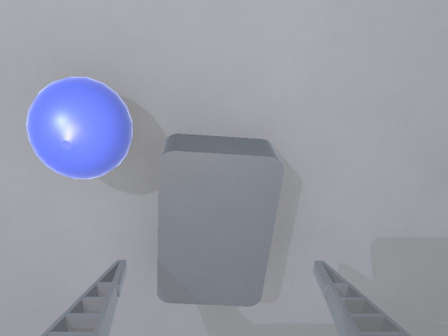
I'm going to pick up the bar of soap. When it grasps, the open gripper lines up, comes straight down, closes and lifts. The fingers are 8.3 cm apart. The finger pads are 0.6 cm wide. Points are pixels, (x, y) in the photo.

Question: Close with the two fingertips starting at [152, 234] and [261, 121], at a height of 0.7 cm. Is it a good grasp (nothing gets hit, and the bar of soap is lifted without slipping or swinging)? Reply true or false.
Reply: false
